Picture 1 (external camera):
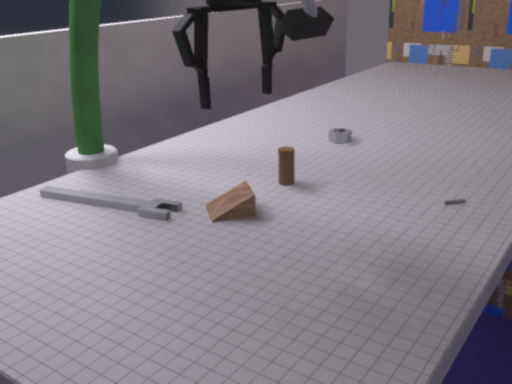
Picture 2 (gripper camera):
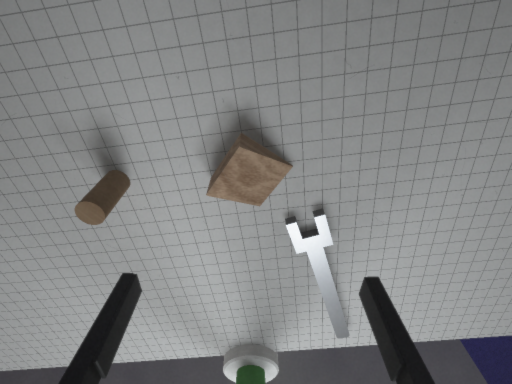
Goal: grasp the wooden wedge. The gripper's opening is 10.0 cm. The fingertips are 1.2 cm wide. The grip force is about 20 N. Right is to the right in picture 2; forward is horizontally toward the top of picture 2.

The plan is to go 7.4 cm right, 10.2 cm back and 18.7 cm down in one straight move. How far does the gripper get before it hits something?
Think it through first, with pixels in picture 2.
Path of the gripper's tip: (251, 283) to (314, 215)
Height above the table: 15.9 cm to -2.8 cm
After 19.3 cm, a finger hits the table at (357, 216).
Answer: About 19.3 cm
